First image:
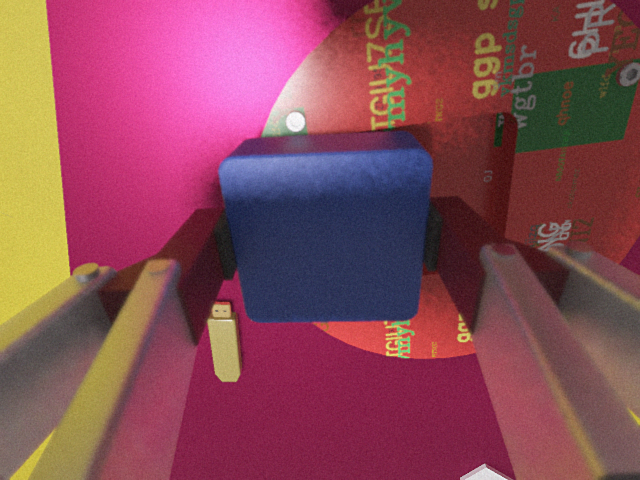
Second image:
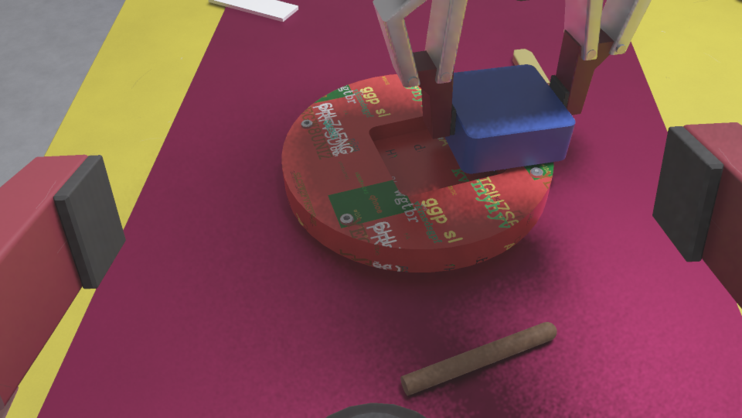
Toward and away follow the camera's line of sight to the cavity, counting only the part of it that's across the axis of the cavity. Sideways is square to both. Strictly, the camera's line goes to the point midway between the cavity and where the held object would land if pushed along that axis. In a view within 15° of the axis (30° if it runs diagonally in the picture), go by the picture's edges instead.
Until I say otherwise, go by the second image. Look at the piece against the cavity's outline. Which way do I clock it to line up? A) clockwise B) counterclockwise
B

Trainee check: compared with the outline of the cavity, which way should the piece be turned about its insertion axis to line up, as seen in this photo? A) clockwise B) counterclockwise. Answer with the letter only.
B

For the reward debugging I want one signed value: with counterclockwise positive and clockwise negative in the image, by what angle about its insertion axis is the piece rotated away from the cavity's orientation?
-4.7°

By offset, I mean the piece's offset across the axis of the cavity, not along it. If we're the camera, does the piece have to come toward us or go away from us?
toward us

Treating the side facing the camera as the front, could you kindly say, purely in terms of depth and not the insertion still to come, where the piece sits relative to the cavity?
Behind it

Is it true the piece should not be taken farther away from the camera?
Yes

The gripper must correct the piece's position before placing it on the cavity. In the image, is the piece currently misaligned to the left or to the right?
To the right

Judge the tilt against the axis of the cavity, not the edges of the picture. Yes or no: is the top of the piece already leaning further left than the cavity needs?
no
